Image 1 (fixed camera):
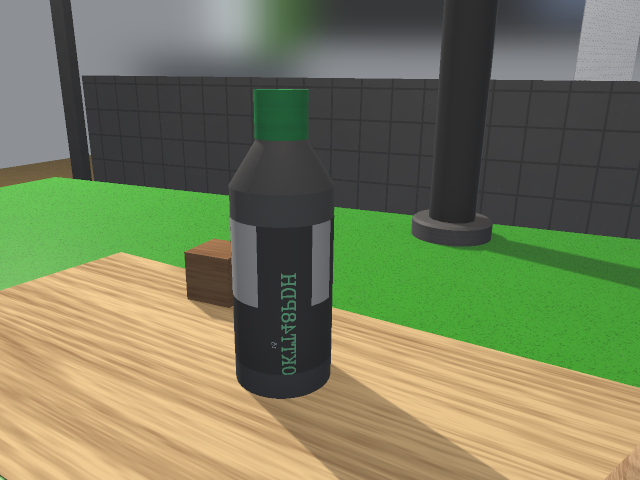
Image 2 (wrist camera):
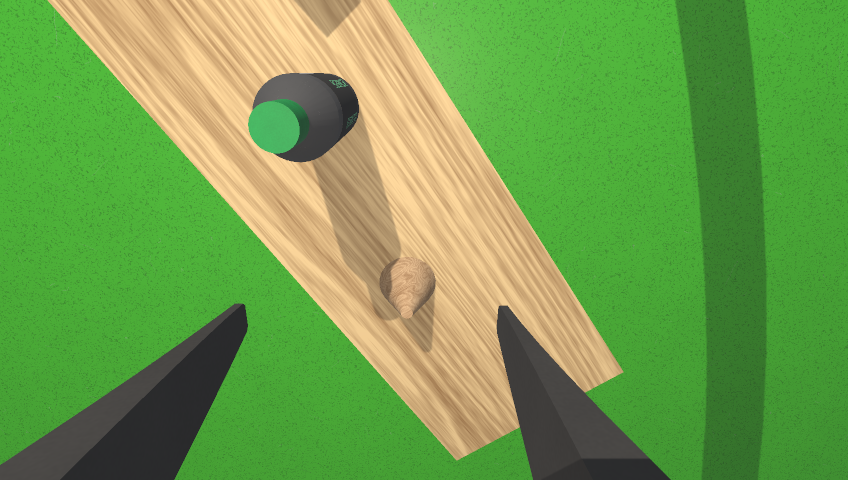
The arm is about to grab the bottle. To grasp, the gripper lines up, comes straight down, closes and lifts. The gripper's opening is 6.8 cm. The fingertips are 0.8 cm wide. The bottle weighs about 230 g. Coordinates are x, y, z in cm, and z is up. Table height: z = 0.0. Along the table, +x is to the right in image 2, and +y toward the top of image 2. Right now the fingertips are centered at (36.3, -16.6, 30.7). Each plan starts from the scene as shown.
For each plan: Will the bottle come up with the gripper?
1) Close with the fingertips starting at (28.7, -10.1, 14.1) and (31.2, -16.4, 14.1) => Yes.
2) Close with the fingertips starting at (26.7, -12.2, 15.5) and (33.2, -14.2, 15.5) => Yes.
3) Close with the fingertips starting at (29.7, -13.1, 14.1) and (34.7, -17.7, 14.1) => No.
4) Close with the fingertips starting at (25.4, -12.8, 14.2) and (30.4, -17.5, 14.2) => No.
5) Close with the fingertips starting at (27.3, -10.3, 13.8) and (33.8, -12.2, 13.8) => No.
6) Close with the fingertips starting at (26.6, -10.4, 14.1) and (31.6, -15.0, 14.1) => Yes.
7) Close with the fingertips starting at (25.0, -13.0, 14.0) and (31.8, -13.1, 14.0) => Yes.
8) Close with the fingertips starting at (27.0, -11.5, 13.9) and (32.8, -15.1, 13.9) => Yes.
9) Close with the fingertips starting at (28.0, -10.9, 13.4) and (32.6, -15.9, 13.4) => Yes.
